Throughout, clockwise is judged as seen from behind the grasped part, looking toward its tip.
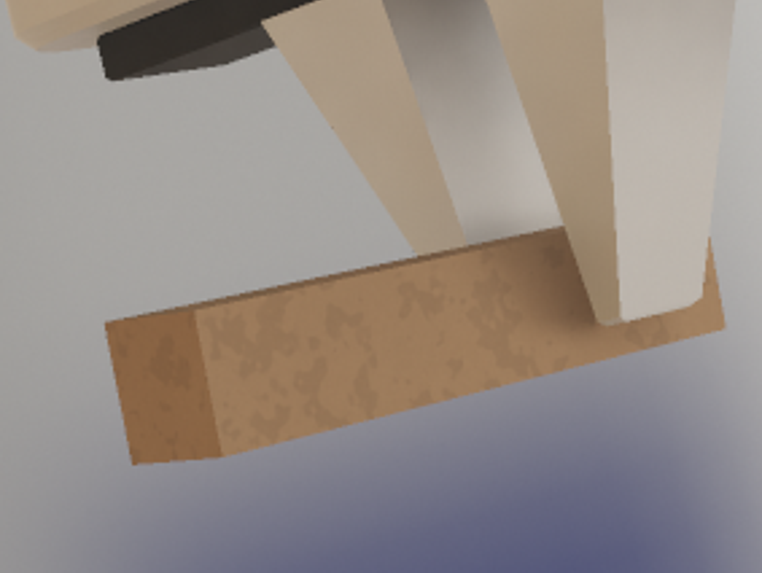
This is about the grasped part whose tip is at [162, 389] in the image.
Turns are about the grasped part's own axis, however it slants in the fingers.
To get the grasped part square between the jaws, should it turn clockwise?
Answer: Yes

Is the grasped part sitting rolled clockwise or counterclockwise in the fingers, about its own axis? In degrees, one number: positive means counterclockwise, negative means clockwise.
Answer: 5
